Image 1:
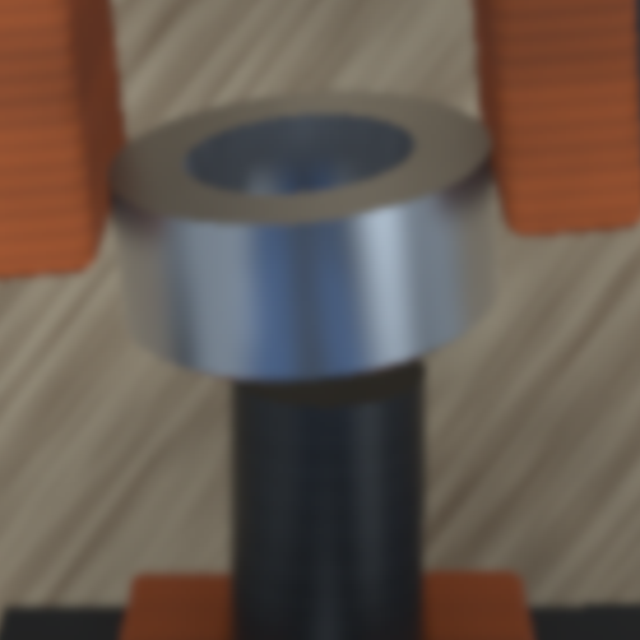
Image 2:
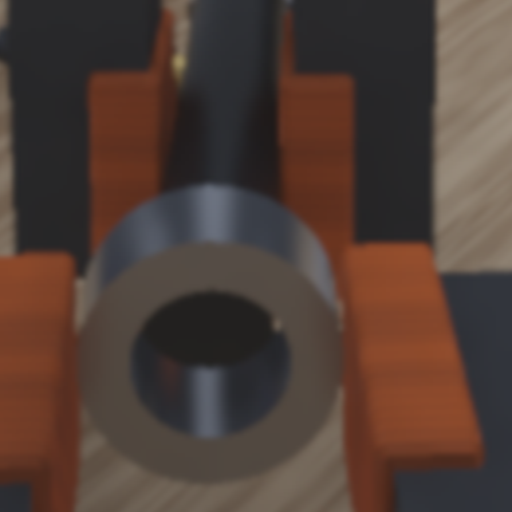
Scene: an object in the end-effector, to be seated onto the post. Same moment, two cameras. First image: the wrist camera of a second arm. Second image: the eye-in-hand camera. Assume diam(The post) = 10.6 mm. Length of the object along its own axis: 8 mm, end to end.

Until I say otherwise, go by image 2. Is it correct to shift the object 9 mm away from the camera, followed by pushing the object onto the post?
Not yet. Swing the object's back end 4.1° left and 6.1° away from the camera, pivoting on its leading end. Then make that move, and guide it straight on.

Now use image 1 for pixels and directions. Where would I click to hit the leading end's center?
[312, 297]

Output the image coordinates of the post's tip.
[327, 370]

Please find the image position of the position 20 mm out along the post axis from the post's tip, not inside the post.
[328, 2]

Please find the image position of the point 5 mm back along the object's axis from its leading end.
[303, 200]

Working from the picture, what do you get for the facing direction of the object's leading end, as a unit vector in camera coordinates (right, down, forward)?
[0.08, 0.98, 0.19]

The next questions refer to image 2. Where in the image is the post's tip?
[207, 333]

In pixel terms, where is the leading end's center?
[209, 300]

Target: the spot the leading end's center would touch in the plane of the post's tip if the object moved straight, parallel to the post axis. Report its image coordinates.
[215, 240]

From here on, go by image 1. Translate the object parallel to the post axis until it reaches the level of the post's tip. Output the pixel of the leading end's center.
[312, 431]
